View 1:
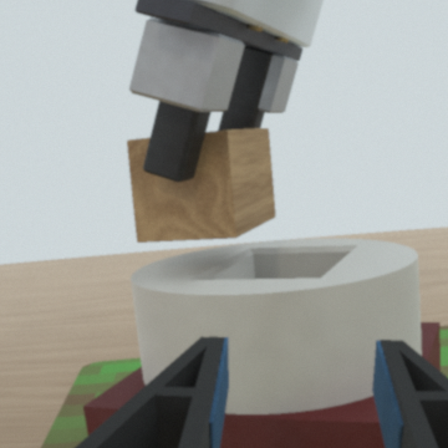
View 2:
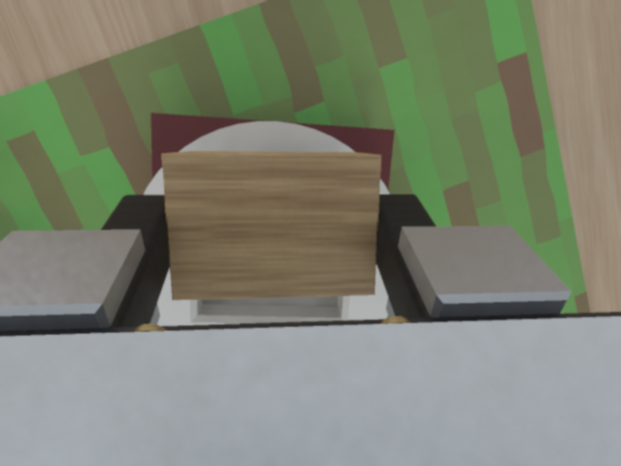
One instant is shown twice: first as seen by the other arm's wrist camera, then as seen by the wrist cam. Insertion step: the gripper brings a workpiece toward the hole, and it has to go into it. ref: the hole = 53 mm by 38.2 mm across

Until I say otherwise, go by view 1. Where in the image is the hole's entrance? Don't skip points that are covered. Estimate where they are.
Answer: (280, 261)
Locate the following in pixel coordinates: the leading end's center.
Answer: (211, 229)
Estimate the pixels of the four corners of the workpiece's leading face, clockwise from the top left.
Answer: (137, 243), (190, 222), (276, 217), (236, 238)
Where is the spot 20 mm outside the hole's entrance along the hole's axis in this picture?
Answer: (275, 201)
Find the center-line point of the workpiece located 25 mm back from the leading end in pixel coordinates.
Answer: (204, 156)
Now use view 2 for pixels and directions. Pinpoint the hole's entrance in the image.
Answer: (272, 268)
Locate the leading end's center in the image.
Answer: (274, 206)
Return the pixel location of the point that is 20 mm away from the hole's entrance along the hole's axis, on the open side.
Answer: (272, 288)
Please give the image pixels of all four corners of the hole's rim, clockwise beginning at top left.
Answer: (196, 211), (351, 218), (342, 320), (196, 317)
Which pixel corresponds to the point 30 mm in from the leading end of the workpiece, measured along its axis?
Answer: (274, 226)
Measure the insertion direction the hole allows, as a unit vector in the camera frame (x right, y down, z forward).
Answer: [-0.09, -0.22, 0.97]
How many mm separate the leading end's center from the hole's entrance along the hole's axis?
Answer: 12 mm
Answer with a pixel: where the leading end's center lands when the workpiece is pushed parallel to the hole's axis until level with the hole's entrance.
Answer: (274, 201)
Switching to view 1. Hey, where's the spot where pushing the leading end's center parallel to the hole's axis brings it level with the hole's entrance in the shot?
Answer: (214, 262)
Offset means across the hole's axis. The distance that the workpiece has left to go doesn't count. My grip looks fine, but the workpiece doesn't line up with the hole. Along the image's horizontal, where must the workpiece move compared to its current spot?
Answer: To the right of it.
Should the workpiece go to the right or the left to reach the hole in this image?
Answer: The right
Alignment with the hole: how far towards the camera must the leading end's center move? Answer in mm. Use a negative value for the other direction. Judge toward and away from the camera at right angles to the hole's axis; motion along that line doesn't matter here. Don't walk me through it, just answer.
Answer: 8
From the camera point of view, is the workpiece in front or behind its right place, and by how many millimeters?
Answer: Behind, 8 mm
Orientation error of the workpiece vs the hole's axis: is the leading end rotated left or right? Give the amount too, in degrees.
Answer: 0°
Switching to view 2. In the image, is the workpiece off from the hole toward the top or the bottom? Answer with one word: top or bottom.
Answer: top
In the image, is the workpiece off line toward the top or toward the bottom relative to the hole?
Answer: Toward the top
